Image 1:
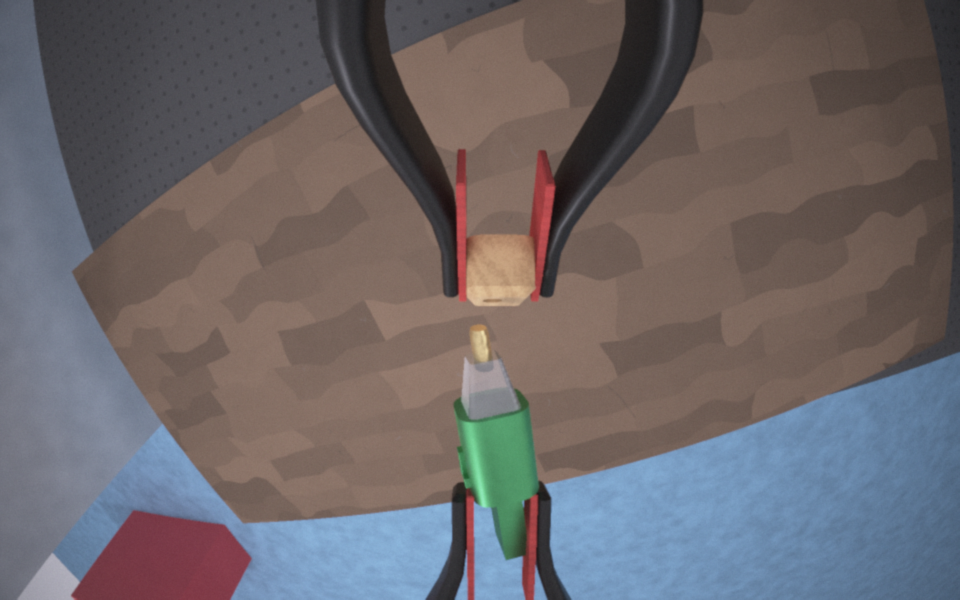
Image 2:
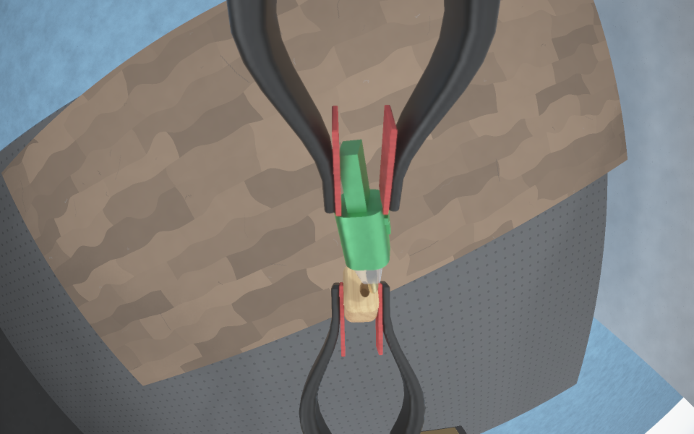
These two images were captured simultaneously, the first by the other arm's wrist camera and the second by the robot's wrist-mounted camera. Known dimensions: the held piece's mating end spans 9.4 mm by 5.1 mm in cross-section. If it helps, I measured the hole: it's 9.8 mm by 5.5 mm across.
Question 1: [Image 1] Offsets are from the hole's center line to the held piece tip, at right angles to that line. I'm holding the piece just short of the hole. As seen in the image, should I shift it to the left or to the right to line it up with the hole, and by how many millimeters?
To the right, 3.9 mm
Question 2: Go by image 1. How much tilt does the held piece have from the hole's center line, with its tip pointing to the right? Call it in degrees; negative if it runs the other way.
-8
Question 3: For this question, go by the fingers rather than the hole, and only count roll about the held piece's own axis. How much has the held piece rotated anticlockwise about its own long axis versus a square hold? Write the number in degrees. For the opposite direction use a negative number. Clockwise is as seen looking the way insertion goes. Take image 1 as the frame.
-10
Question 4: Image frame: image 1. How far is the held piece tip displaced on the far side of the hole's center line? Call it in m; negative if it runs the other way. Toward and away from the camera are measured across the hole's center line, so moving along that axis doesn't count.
-0.0038
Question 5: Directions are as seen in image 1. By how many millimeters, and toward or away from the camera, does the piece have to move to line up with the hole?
3.8 mm away from the camera.
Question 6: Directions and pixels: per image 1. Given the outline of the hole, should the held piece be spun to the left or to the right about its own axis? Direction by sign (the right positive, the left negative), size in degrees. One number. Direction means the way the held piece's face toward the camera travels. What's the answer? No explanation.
-9
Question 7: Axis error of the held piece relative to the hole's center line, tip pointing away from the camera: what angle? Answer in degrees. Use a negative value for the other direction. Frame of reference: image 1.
-17
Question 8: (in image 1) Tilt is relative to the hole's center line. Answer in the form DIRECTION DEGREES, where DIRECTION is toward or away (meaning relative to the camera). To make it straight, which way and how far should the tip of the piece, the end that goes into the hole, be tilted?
away 17
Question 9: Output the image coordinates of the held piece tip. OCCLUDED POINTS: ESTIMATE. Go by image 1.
(478, 327)
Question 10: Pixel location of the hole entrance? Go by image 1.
(492, 300)
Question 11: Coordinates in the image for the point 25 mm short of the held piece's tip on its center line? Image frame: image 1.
(491, 411)
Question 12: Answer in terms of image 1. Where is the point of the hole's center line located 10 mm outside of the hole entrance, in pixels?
(492, 336)
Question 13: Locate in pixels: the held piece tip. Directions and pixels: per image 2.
(373, 288)
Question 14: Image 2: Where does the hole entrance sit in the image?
(364, 289)
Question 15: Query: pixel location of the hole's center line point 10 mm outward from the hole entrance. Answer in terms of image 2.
(365, 280)
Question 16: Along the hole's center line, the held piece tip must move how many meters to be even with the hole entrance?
0.0079 m
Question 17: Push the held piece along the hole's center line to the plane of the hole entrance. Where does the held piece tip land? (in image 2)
(372, 295)
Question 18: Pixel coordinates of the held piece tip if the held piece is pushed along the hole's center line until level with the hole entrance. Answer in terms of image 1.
(478, 299)
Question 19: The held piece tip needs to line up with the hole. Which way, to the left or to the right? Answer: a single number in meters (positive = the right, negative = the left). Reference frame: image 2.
-0.0046
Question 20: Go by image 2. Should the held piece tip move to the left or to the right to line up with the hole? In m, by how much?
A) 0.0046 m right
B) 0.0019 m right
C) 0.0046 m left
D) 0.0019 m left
C
